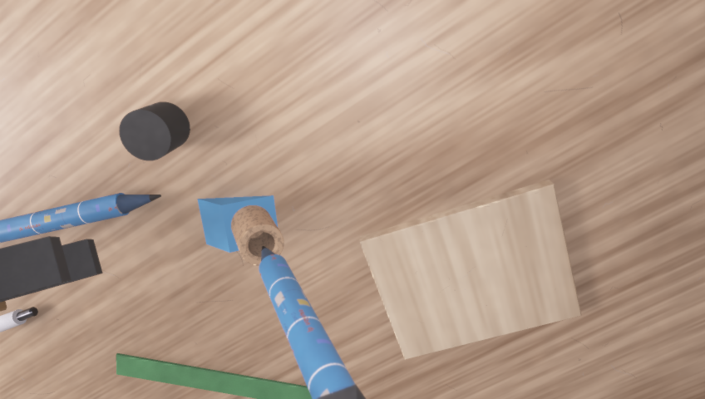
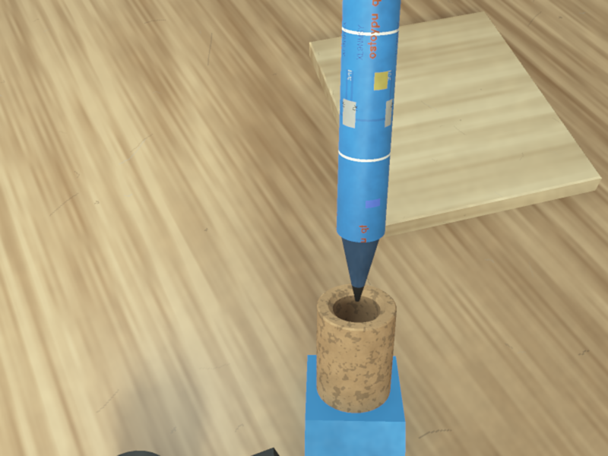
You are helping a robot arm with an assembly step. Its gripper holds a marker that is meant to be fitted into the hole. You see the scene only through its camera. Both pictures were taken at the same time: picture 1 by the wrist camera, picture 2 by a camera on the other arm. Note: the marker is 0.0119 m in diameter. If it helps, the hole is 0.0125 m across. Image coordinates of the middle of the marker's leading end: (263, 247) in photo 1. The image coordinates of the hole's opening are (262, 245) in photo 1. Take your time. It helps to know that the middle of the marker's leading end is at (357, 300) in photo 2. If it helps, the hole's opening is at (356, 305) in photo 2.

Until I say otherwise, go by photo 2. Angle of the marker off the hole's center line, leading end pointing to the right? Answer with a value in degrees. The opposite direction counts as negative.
0
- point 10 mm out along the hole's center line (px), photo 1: (266, 254)
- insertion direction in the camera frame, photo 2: [0.00, 0.88, 0.48]
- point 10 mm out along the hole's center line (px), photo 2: (358, 272)
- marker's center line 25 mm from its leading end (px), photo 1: (275, 271)
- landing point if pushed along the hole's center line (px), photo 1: (262, 245)
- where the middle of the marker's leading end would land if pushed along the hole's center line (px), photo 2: (357, 304)
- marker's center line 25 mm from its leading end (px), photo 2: (361, 215)

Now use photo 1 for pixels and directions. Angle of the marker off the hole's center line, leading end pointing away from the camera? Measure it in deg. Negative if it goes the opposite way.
0
